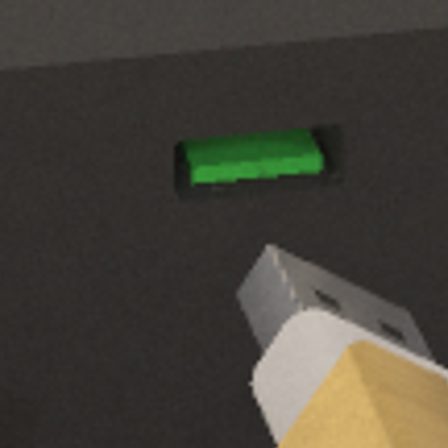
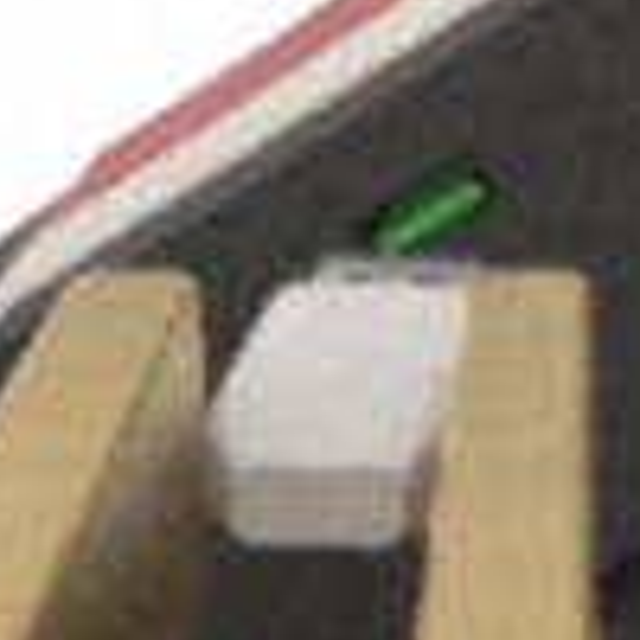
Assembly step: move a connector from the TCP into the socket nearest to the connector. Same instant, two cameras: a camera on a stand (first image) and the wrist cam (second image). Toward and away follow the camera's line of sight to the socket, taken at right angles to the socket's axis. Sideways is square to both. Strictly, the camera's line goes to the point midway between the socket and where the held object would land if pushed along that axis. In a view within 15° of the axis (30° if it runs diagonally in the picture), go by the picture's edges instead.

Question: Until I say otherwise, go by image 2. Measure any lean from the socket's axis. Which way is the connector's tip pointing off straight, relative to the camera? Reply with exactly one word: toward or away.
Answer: away

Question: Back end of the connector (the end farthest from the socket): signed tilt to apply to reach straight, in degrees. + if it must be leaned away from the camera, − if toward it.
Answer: 2°

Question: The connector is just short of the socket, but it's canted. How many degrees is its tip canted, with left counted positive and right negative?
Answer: -2°

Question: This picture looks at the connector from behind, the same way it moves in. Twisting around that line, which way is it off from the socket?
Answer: Clockwise.

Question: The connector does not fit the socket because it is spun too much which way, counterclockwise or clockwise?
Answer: clockwise
